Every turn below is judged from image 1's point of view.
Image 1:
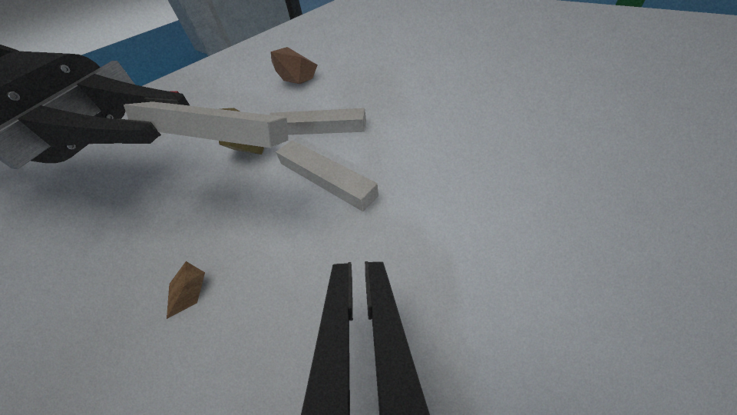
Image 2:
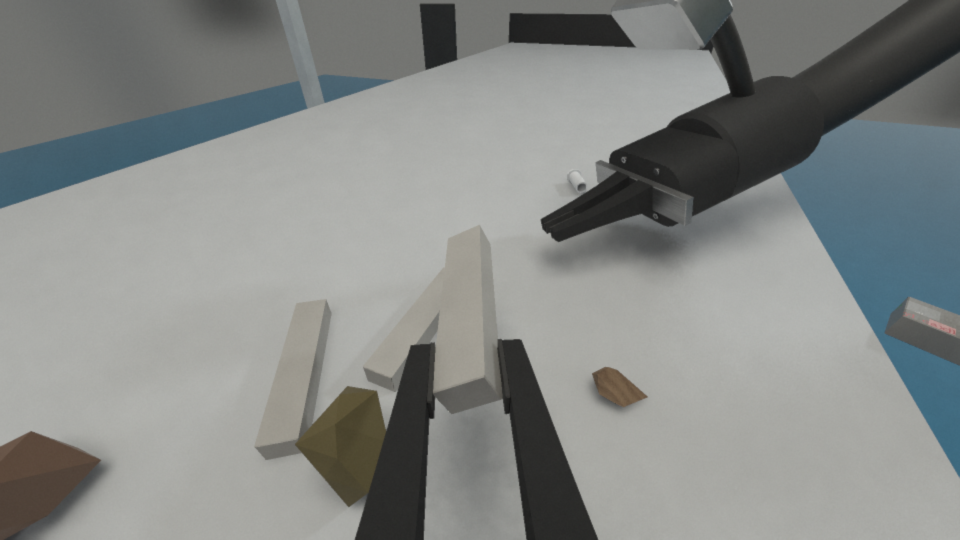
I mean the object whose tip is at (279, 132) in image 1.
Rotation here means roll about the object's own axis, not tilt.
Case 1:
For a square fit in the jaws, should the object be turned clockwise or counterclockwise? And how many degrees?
counterclockwise, 25 deg
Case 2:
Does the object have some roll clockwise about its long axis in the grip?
yes
